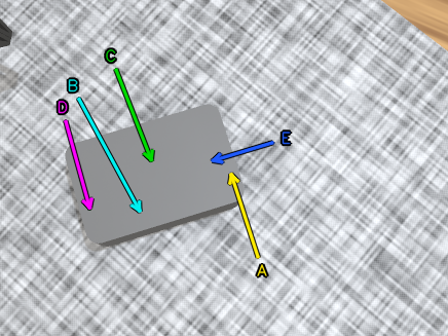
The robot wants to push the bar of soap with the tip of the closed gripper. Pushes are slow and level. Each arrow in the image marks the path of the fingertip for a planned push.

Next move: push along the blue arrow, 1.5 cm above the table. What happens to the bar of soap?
It slides along with almost no turn.
